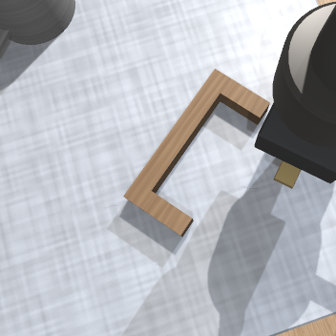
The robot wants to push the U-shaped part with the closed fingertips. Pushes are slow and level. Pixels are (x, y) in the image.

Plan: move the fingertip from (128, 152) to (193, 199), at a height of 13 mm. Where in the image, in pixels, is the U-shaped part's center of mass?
(189, 145)

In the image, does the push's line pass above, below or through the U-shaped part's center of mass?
Below it

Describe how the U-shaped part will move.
It slides, and turns counterclockwise by about 35° (seen from above).
